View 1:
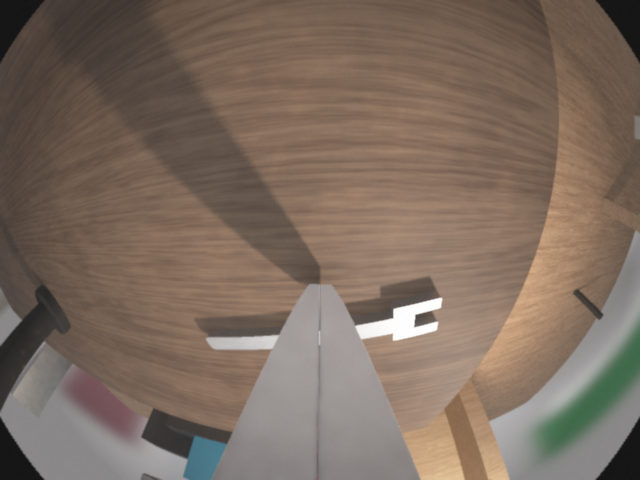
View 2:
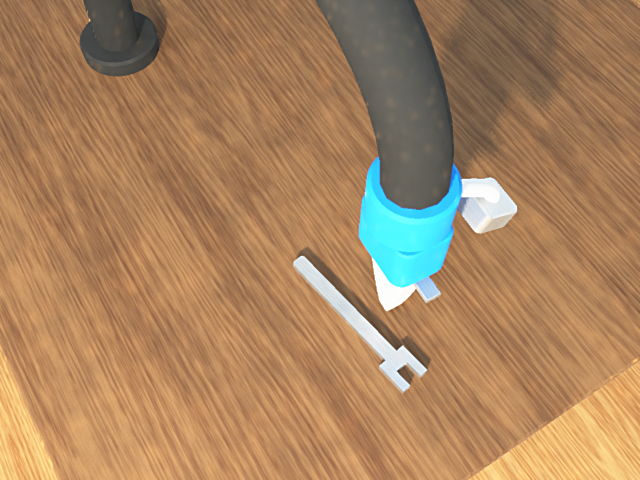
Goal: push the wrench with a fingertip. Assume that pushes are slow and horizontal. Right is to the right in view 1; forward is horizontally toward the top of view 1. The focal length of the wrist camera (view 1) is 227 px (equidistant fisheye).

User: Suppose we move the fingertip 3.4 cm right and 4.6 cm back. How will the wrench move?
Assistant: It slides, and turns clockwise by about 15° (seen from above).

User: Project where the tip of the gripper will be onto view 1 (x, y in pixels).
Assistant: (368, 340)
